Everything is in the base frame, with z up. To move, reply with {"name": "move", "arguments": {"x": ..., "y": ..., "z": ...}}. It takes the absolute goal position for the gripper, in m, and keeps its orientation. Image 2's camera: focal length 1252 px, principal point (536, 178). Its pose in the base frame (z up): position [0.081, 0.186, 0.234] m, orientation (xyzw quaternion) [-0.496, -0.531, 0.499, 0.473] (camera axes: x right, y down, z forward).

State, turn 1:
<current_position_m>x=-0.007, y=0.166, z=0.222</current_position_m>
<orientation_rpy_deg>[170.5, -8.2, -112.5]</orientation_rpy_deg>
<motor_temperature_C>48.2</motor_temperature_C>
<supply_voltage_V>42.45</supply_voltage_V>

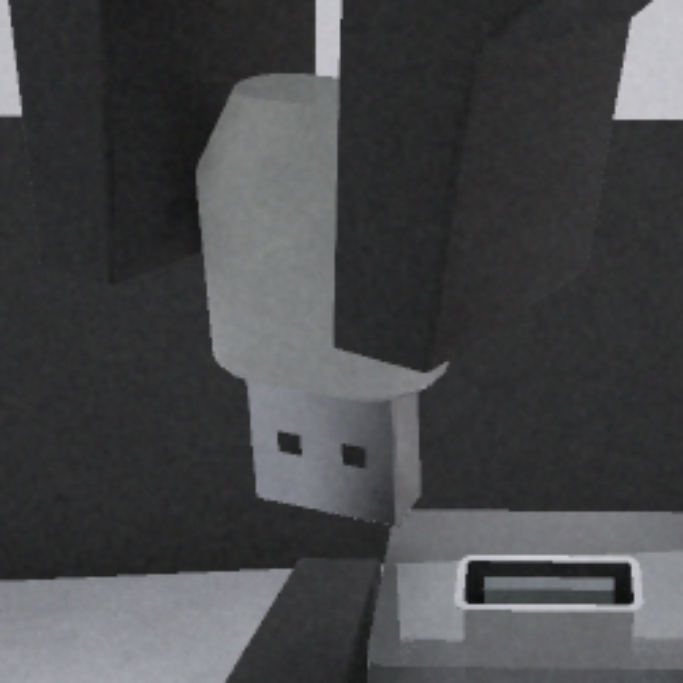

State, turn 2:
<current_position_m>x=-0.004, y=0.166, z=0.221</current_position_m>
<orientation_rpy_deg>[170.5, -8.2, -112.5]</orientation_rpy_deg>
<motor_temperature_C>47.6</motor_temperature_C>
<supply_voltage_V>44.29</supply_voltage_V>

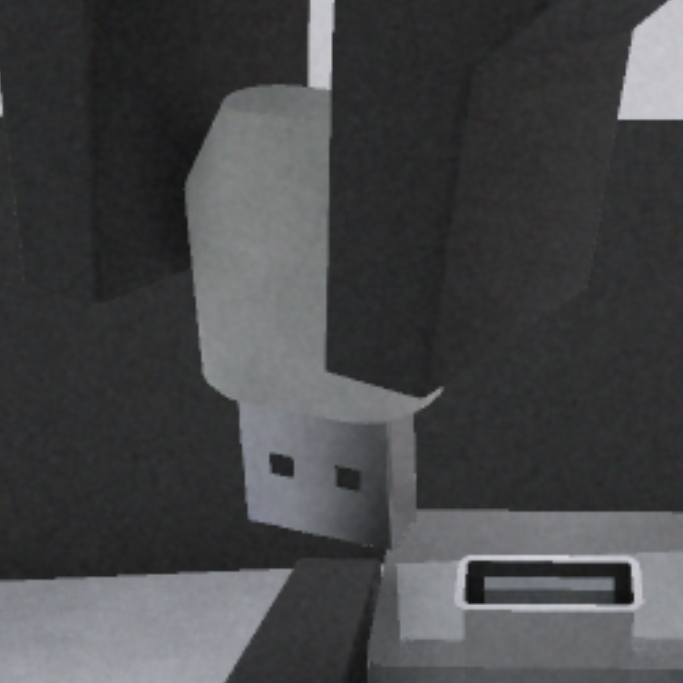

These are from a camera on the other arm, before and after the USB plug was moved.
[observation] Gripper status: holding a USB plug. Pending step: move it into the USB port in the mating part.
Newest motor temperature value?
47.6 C

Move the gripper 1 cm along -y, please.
{"name": "move", "arguments": {"x": -0.004, "y": 0.156, "z": 0.221}}

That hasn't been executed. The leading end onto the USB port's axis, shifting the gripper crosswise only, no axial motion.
{"name": "move", "arguments": {"x": -0.002, "y": 0.182, "z": 0.220}}
